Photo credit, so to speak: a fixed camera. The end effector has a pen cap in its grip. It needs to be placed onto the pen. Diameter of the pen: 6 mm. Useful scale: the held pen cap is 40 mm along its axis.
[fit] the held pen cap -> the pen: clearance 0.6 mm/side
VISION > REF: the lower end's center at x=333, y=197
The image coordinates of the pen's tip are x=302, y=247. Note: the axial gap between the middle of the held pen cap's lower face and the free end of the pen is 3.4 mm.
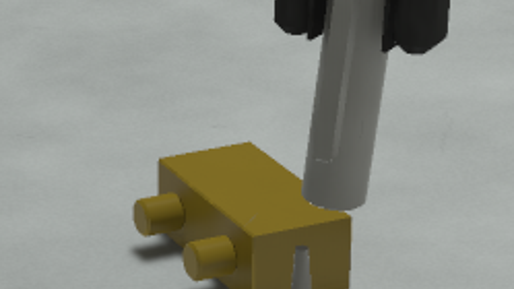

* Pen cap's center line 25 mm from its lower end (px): x=357, y=32
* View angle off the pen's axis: 65°
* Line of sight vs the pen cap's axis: 64°
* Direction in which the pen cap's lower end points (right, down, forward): [-0.09, 0.87, 0.48]
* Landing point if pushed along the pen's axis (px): x=332, y=218
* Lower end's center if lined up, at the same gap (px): x=302, y=225
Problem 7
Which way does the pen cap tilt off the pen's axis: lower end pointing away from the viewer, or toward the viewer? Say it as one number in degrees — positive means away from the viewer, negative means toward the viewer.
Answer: +3
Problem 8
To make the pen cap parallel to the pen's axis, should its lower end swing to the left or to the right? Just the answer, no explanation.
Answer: Right
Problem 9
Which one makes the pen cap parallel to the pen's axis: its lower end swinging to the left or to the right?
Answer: Right
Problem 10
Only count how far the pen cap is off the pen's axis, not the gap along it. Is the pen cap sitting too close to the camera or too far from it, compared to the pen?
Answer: Too far
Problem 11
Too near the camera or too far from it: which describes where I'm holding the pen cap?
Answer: Too far from it.
